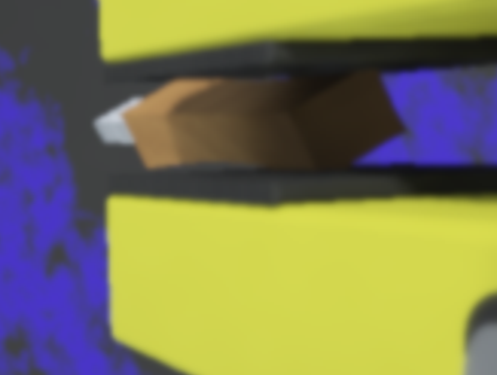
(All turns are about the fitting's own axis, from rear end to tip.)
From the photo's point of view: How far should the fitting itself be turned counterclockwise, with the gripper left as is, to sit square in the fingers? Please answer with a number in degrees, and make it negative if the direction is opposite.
-27
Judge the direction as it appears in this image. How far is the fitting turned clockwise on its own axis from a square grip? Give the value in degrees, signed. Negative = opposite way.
-27
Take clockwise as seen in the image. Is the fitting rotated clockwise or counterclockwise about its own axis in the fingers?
counterclockwise
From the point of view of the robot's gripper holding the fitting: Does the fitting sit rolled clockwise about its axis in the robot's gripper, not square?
no
